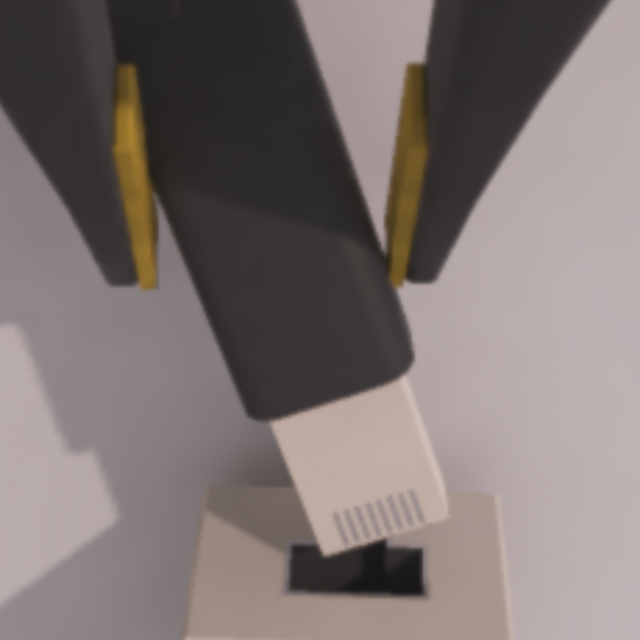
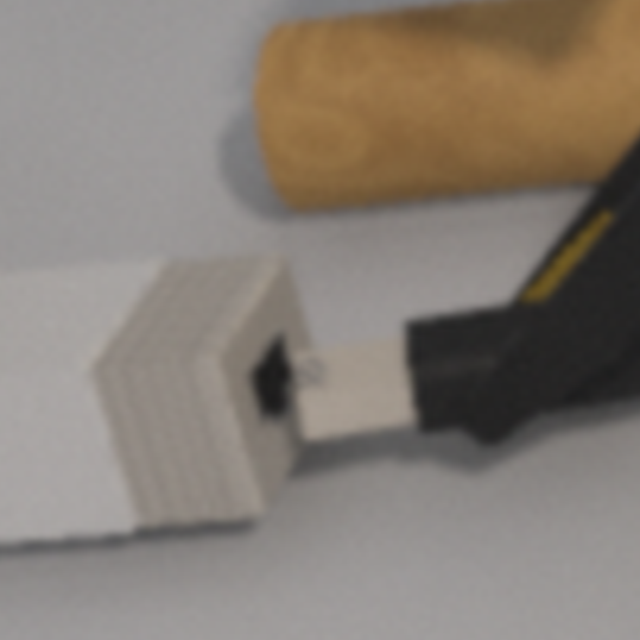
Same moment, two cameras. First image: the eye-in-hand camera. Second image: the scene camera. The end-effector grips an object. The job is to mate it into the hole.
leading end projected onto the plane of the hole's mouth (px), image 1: [383, 557]

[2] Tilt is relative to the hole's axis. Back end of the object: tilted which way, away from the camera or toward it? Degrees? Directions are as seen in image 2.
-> Away from the camera, 21°

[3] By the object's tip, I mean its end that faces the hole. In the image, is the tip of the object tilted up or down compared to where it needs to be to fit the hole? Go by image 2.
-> down
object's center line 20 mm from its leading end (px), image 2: [449, 371]
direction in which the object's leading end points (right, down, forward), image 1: [0.34, 0.82, 0.46]
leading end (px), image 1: [385, 520]
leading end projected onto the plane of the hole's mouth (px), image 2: [269, 398]
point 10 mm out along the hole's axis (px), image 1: [359, 478]
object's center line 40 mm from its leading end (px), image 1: [227, 102]
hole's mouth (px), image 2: [271, 376]
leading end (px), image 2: [298, 396]

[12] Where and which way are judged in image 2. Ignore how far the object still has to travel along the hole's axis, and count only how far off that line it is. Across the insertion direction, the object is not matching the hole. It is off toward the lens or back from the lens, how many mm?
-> Toward the lens, 1.2 mm.

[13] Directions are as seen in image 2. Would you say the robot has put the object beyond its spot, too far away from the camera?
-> No
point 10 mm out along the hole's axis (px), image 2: [341, 370]
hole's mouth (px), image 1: [356, 569]

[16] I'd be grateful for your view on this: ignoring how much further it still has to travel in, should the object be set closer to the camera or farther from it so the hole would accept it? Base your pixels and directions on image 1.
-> closer

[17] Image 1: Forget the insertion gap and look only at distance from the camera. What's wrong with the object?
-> Too far from the camera.
